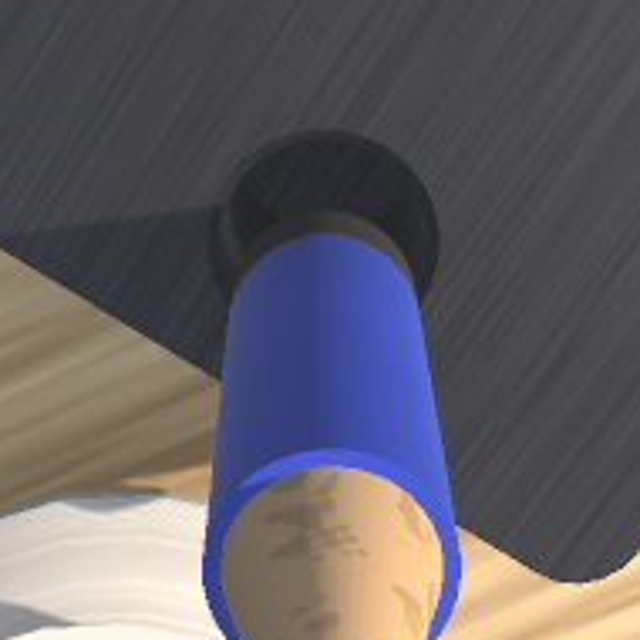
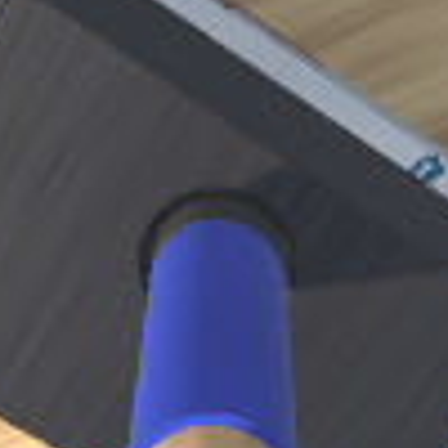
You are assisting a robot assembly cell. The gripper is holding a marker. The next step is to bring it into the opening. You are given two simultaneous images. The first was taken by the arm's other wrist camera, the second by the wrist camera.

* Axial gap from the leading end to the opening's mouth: 0.72 cm
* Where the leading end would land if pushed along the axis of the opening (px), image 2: (218, 241)
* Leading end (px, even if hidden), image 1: (323, 297)
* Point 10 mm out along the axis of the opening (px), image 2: (218, 288)
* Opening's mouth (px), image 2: (218, 265)
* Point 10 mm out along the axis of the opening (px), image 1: (322, 270)
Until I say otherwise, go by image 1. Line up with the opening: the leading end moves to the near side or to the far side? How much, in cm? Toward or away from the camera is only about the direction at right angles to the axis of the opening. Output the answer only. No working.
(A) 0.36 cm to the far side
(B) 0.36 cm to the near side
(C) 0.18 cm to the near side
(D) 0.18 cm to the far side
B
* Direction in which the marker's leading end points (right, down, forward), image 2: [0.01, -0.53, 0.85]
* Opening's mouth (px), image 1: (323, 243)
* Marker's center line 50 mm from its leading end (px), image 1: (328, 470)
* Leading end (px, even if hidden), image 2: (218, 257)
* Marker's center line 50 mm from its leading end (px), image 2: (213, 408)
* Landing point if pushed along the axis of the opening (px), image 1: (323, 277)
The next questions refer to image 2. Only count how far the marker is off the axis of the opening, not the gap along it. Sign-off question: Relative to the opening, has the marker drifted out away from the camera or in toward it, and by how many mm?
In toward the camera, 3.6 mm
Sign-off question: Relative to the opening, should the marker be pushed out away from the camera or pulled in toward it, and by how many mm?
Out away from the camera, 3.6 mm
